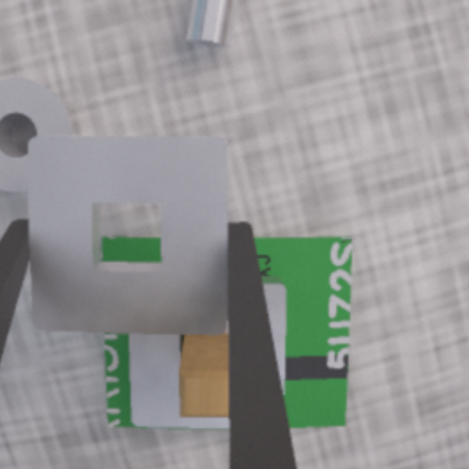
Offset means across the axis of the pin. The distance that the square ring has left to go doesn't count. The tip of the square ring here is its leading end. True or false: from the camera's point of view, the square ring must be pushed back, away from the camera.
True
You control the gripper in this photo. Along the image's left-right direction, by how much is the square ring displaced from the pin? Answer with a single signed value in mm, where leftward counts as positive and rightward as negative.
+27 mm
